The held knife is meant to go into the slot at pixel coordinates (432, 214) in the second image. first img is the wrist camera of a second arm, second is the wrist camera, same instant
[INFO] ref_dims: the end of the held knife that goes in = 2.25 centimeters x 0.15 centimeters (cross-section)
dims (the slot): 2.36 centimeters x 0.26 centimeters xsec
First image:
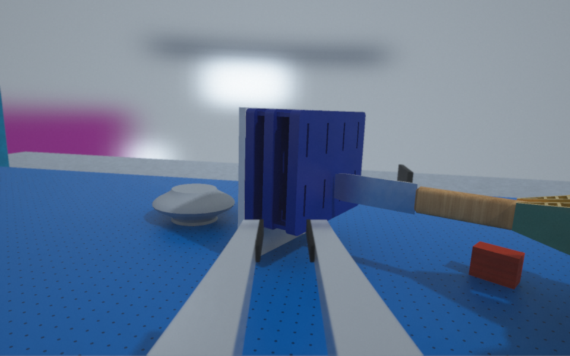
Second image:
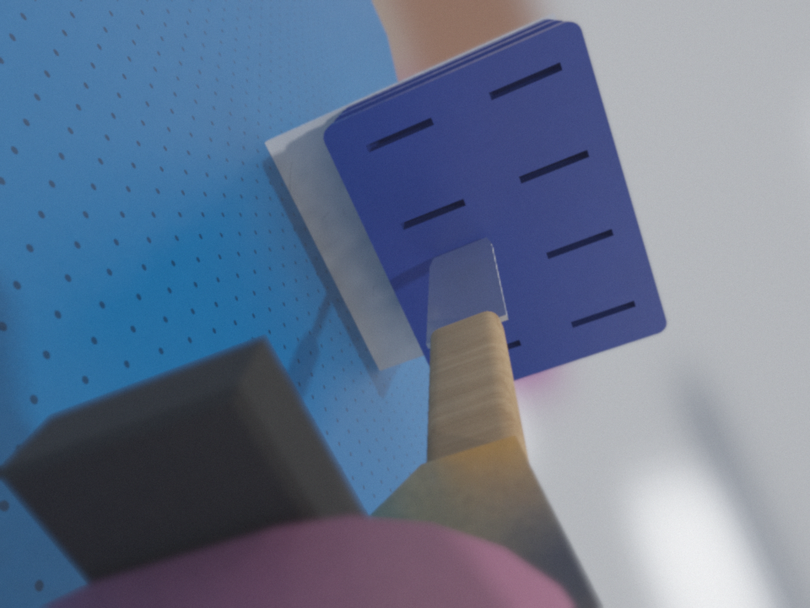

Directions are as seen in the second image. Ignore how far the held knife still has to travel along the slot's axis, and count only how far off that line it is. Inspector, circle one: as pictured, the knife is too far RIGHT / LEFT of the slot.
Right
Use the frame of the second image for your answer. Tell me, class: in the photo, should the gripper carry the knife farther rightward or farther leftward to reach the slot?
It should carry it farther leftward.
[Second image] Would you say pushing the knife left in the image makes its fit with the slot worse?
No
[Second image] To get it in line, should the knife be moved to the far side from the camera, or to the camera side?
To the camera side, 12.1 mm.
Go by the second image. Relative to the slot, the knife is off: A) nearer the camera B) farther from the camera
B
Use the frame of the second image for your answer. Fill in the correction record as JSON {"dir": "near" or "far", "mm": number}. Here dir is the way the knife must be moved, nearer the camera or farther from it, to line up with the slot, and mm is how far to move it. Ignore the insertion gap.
{"dir": "near", "mm": 12.1}
